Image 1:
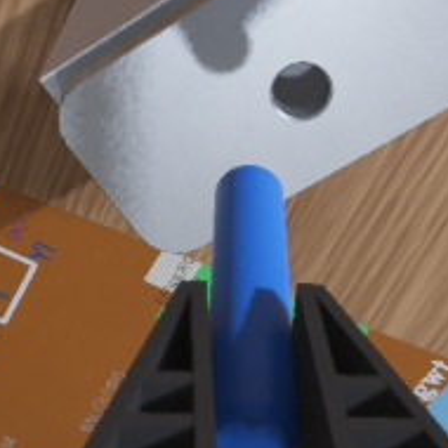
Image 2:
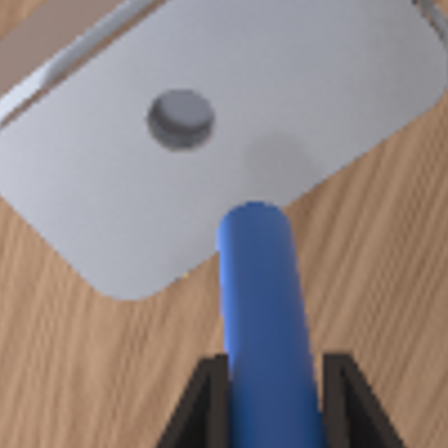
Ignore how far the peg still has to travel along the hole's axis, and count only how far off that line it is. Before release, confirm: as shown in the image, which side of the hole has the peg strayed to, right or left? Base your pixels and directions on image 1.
Left
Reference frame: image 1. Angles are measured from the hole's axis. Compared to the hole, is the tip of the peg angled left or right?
Right.
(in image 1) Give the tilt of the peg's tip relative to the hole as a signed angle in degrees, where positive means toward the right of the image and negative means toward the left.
+3°
